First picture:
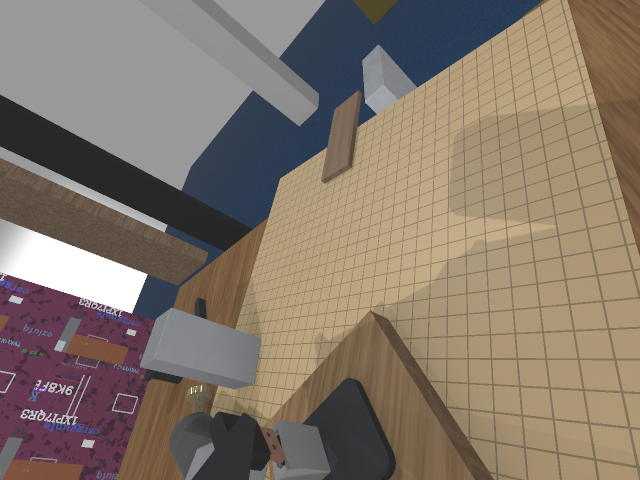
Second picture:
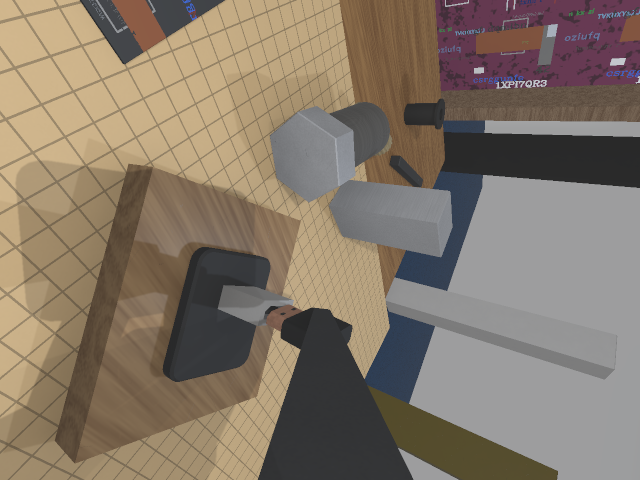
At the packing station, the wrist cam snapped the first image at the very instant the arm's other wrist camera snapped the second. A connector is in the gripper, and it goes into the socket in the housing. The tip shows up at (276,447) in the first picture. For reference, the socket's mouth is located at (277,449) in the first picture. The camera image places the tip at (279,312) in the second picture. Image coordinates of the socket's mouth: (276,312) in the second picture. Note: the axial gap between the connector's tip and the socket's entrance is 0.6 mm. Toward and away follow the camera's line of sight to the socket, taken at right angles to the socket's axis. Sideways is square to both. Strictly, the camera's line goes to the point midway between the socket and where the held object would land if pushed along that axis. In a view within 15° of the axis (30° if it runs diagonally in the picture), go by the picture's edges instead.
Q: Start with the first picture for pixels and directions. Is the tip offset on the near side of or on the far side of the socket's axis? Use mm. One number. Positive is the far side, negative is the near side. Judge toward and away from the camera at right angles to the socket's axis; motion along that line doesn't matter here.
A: 0.4
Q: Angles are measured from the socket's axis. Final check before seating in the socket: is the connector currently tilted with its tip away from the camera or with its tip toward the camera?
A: It is tilted with its tip 4° away from the camera.
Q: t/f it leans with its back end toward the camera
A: true
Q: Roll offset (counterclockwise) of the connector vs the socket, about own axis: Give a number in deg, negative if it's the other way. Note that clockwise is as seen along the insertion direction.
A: 16
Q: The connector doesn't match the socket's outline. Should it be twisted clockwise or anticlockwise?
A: clockwise
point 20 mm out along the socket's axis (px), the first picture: (233,443)
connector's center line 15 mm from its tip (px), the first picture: (246,441)
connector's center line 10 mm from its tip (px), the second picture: (299,322)
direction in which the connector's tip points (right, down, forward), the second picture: [-0.80, -0.26, 0.54]
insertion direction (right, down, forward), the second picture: [-0.83, -0.19, 0.52]
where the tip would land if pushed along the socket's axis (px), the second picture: (278,312)
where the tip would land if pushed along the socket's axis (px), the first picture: (277,447)
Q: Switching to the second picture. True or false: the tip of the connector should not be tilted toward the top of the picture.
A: True
